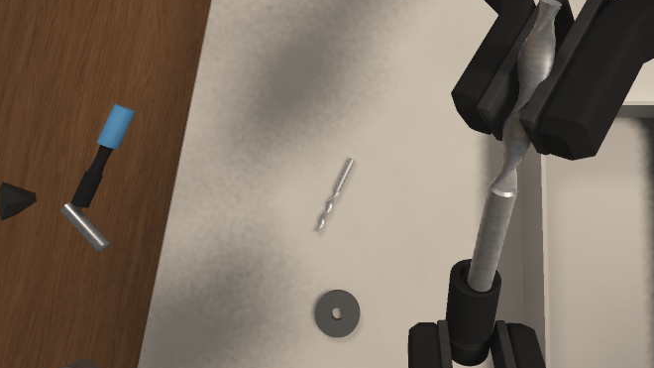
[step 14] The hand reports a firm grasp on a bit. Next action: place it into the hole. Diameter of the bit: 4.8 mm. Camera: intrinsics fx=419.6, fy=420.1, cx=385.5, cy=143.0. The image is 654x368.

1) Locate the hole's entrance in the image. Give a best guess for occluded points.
(475, 275)

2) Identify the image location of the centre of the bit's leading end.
(479, 283)

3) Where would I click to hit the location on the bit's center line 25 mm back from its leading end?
(504, 184)

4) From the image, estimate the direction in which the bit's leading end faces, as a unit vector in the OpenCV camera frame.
[-0.05, 0.84, 0.53]

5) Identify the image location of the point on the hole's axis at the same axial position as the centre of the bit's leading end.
(476, 270)

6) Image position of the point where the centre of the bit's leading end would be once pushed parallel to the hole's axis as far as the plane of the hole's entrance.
(478, 288)

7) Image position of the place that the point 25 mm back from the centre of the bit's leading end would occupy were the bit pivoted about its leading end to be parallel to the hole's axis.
(494, 177)

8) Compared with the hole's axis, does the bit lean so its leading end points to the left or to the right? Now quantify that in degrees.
3.7° left

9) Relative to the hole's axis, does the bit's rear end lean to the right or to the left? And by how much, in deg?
3.7° right

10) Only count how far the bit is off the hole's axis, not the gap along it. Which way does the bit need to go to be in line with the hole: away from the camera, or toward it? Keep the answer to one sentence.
It needs to go away from the camera.

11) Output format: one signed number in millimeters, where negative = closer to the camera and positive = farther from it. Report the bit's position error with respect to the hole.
-3.3

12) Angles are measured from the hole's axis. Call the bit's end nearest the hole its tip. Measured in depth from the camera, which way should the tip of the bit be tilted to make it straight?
Toward the camera

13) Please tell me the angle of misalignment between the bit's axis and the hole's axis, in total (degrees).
5.0
